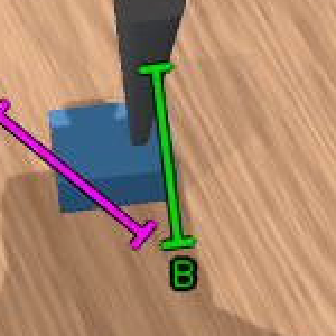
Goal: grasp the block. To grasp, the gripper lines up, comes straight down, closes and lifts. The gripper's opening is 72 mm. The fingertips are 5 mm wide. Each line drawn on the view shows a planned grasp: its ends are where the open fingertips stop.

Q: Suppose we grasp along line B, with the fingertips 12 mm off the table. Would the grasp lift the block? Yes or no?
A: Yes
